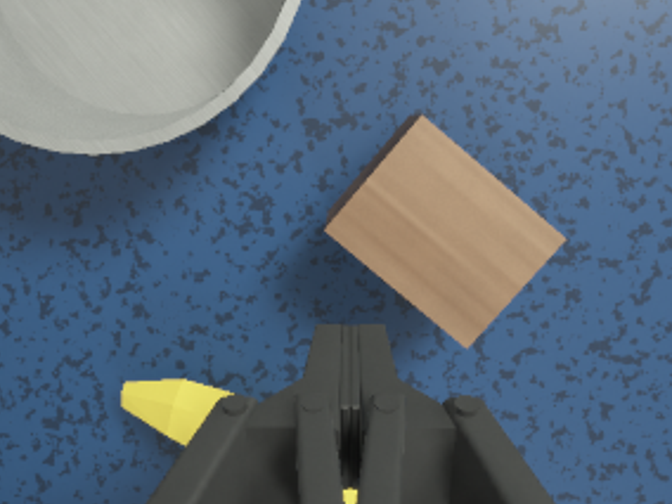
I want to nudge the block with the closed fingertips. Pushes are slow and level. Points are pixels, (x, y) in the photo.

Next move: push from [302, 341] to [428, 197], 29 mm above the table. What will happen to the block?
It slides, and turns clockwise by about 35° (seen from above).
